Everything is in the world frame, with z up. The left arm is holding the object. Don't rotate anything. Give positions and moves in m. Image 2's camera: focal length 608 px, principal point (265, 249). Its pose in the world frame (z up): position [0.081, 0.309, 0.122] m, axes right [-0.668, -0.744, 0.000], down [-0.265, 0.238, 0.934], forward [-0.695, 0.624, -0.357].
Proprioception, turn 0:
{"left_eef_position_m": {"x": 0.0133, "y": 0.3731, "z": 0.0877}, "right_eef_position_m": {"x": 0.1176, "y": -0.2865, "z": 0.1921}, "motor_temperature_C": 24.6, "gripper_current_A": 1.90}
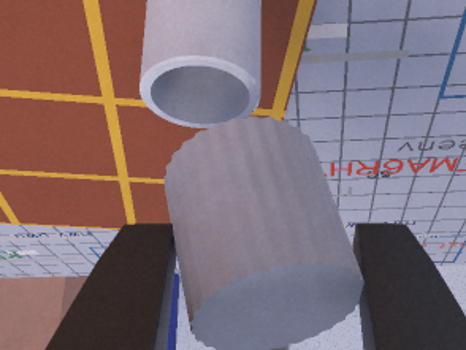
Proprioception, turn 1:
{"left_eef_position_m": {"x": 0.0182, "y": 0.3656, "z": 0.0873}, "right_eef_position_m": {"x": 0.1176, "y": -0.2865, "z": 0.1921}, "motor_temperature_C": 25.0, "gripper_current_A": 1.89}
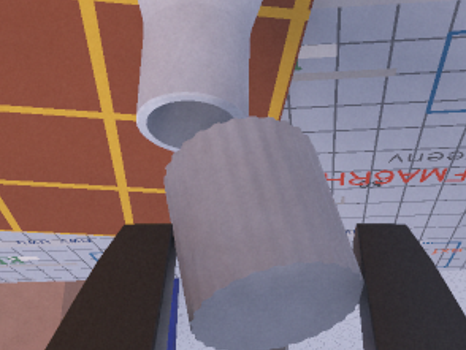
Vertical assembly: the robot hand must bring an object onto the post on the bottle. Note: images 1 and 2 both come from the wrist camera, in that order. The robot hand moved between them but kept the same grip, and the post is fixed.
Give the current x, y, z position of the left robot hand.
{"x": 0.0182, "y": 0.3656, "z": 0.0873}
